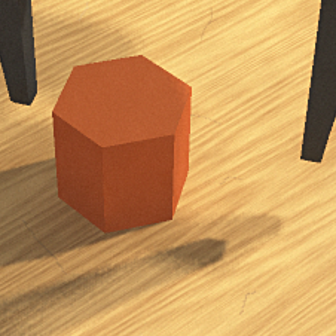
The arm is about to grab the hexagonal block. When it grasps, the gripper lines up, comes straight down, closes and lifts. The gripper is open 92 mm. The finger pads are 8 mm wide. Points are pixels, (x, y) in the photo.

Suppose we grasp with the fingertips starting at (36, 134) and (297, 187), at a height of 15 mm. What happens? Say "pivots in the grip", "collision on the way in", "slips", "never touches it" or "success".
success
